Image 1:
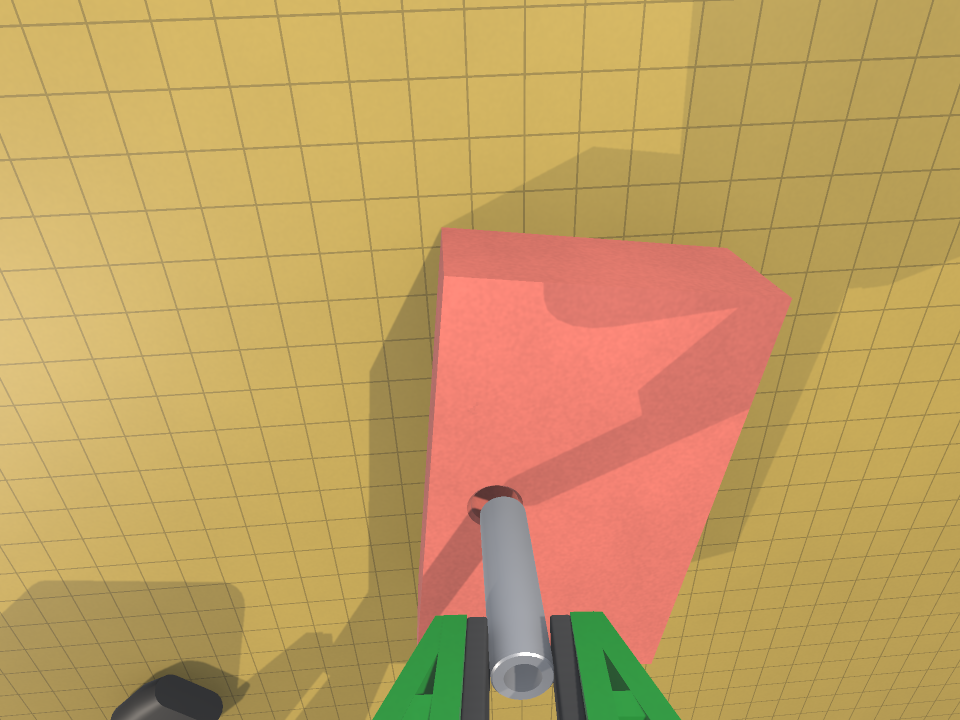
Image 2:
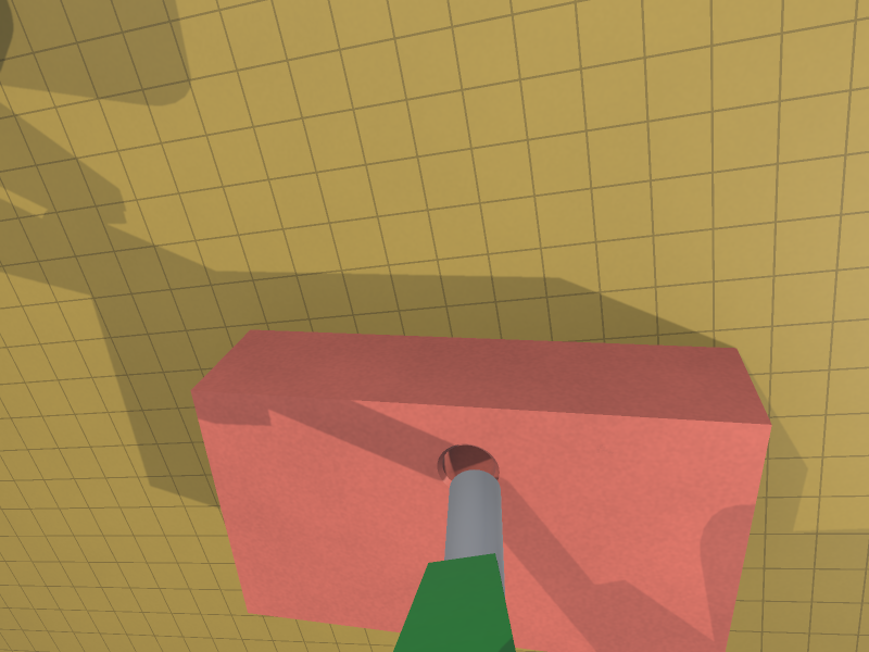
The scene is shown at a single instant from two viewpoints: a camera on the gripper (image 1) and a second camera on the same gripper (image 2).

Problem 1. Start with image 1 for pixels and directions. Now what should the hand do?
Swing the gripped insert's back end 8° away from the camera, pivoting on its leading end. Shift the gripped insert 1.1 mm left and 1.3 mm away from the camera. Then guide it straight in.
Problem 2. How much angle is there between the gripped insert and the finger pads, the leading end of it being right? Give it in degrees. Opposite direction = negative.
-4
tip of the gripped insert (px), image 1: (502, 516)
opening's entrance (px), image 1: (495, 506)
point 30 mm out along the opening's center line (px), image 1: (517, 678)
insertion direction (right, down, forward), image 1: [-0.07, -0.50, 0.87]
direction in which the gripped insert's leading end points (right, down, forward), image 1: [-0.04, -0.38, 0.92]
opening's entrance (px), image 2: (468, 469)
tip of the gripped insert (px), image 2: (474, 490)
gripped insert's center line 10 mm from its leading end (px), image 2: (474, 539)
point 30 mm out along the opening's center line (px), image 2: (428, 642)
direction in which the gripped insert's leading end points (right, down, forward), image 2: [0.07, -0.40, 0.91]
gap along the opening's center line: 3.7 mm
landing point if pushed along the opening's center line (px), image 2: (478, 474)
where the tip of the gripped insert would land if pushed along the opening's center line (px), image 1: (500, 499)
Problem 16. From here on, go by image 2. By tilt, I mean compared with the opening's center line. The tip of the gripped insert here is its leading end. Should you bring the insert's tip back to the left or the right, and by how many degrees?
The right, 7°
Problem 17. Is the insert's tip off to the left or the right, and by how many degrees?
The left, 7°
